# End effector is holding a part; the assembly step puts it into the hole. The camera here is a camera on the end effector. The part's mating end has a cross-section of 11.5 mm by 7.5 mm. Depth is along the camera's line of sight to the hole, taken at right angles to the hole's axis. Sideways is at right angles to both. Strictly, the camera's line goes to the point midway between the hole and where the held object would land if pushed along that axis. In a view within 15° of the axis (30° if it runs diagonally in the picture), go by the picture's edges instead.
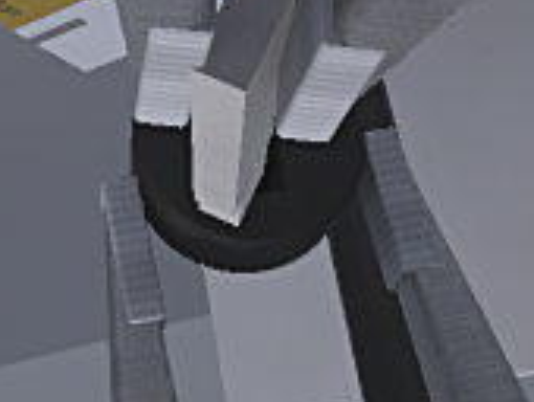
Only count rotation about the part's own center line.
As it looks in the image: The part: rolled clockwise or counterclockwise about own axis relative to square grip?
Clockwise
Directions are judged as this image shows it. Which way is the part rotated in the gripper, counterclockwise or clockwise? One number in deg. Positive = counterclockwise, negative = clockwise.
-20
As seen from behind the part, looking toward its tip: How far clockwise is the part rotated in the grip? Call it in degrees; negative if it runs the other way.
20
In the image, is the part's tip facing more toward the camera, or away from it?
Away
